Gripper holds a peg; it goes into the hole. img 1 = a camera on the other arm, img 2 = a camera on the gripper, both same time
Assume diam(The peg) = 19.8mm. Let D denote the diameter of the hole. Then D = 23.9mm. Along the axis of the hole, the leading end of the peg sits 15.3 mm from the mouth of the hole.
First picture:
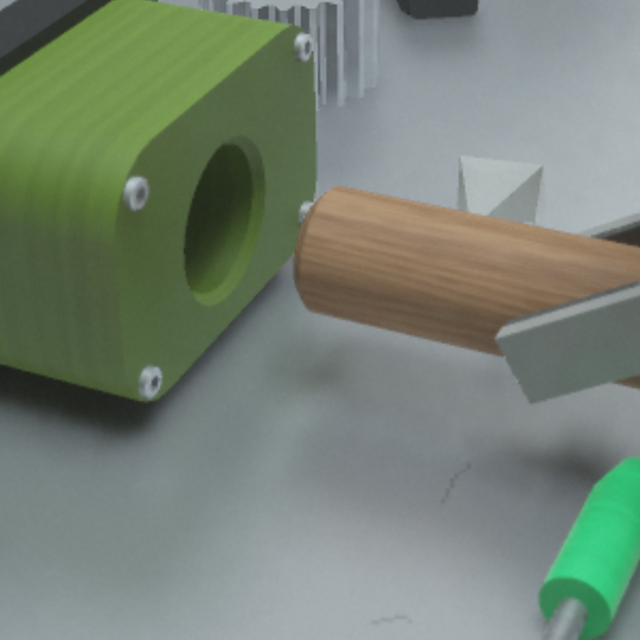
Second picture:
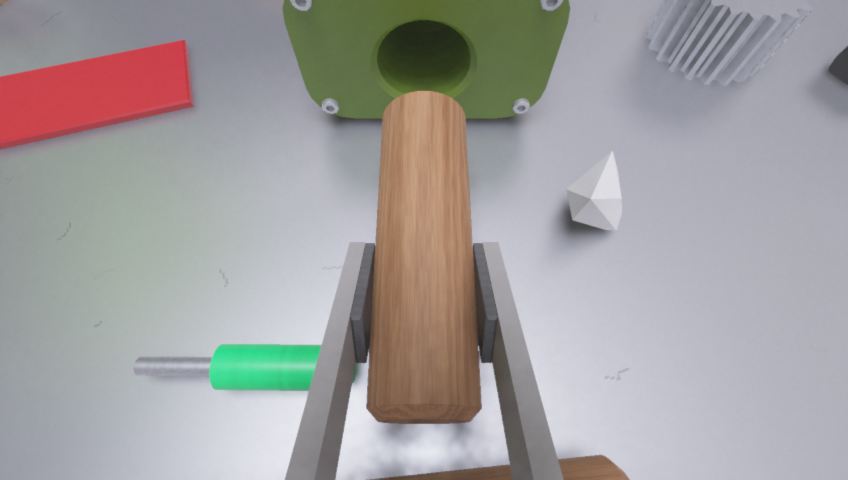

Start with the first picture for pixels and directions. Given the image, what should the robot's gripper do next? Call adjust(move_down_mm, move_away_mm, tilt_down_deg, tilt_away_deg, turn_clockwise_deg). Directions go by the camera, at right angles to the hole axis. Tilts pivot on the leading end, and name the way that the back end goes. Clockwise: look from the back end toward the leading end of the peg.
adjust(-0.9, -0.6, 0, 0, 0)
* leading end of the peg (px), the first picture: x=315, y=246
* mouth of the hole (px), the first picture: x=226, y=220
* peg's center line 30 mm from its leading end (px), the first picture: x=500, y=287
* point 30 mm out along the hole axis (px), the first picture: x=404, y=259
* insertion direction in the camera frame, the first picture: [-0.92, -0.18, 0.35]
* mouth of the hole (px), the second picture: x=423, y=66
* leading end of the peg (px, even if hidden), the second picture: x=423, y=115
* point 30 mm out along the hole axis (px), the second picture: x=423, y=162
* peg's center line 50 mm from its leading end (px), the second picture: x=423, y=319
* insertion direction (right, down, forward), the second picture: [0.00, -0.90, 0.44]
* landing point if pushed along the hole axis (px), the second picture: x=423, y=70
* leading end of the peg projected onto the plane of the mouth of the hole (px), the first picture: x=226, y=227
